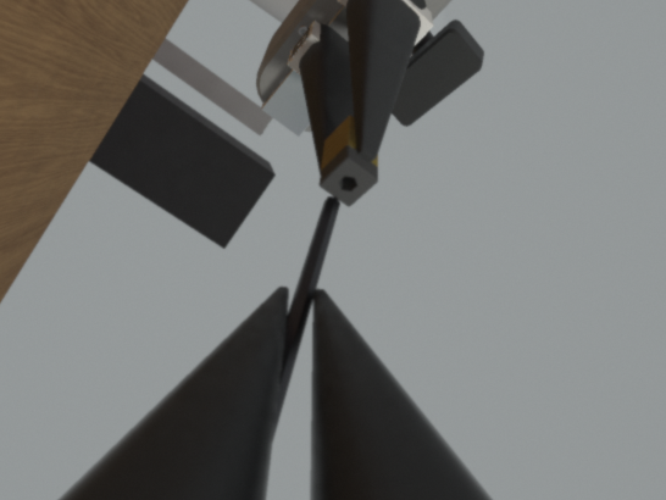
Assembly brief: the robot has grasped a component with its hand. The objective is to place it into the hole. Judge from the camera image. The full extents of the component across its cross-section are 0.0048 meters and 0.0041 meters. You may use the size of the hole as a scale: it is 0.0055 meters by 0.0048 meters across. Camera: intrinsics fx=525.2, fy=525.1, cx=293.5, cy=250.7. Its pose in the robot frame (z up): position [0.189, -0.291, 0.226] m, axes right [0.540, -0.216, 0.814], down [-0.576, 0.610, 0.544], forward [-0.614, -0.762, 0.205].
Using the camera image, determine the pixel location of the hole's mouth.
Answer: (348, 183)

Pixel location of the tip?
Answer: (332, 202)

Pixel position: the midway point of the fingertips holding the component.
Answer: (301, 297)

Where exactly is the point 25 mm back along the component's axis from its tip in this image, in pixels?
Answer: (314, 259)

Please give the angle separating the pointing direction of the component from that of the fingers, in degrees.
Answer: 29 degrees

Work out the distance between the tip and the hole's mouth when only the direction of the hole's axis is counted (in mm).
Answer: 0 mm

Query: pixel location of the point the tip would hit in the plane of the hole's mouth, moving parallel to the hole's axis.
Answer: (332, 201)

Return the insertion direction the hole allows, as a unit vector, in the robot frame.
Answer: [0.00, -0.99, -0.12]

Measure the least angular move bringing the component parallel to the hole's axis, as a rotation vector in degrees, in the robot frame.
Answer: [6, 0, -3]

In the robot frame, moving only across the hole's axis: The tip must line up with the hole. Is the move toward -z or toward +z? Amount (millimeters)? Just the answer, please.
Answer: 0 mm

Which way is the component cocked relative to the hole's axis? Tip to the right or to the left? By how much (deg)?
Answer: right, 7 degrees

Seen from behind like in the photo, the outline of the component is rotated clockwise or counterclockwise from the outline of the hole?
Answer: counterclockwise

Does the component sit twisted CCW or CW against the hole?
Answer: It sits twisted 11° CCW.

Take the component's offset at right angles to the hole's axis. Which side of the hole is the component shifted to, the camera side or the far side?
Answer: The far side, 6 mm.

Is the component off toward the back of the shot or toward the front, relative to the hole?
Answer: Toward the back

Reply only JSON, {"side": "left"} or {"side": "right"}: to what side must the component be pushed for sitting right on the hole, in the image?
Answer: {"side": "right"}

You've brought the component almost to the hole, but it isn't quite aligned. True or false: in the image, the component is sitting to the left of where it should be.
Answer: True

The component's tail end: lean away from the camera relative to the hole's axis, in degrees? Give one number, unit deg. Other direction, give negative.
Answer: -1
